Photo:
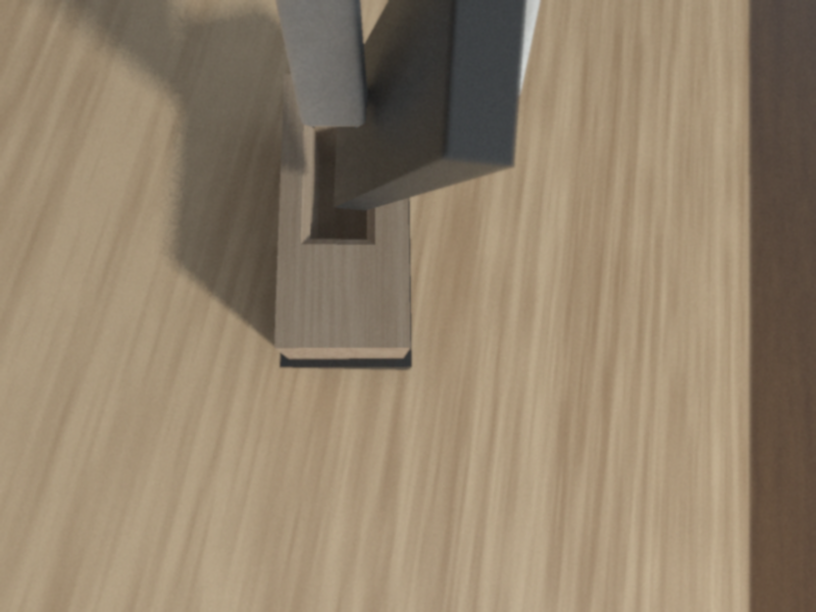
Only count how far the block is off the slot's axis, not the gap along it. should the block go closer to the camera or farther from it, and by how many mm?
closer to the camera, 1 mm

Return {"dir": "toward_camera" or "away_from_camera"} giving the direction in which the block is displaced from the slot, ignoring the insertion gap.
{"dir": "away_from_camera"}

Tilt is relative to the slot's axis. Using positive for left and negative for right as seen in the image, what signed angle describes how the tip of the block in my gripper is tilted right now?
10°

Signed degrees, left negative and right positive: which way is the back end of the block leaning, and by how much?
+10°

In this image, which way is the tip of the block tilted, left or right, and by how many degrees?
Left, 10 degrees

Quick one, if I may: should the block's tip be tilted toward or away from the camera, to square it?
Toward

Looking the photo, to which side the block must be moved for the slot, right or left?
Left

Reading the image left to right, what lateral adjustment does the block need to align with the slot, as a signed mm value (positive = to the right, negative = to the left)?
-4 mm

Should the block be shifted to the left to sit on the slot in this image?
Yes
